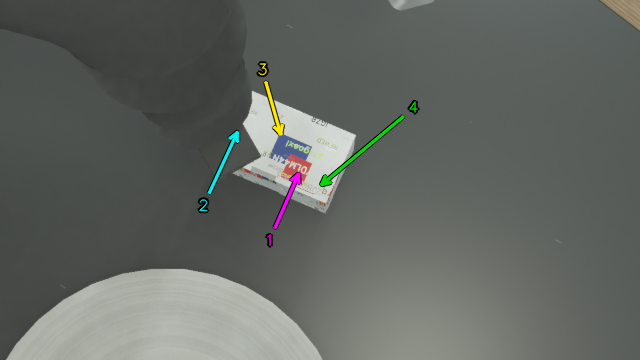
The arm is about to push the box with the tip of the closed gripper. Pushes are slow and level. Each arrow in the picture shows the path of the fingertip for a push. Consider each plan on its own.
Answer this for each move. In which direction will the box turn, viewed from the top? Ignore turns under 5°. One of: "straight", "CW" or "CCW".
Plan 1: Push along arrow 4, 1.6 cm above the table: CW
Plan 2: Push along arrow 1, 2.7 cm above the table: CCW
